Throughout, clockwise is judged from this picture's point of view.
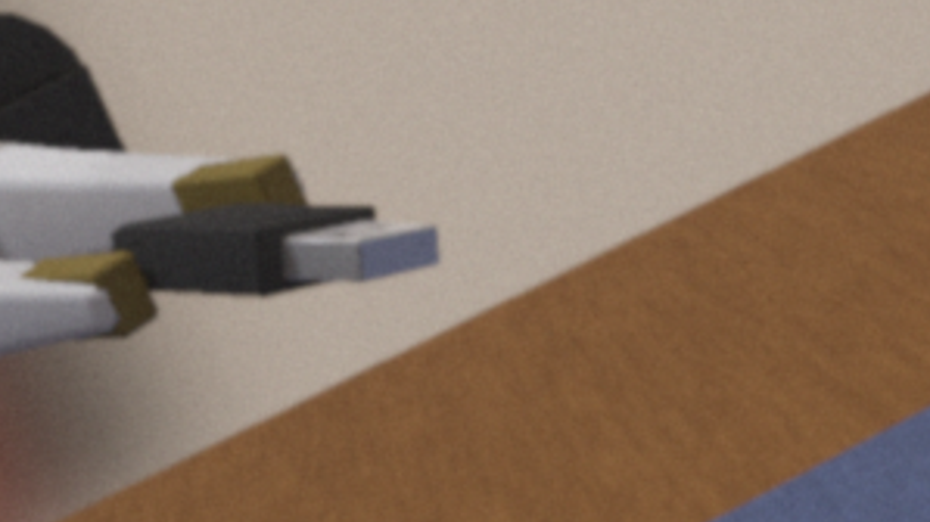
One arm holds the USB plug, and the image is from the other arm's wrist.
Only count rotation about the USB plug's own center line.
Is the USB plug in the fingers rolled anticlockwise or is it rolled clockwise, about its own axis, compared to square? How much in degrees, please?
clockwise, 20 degrees
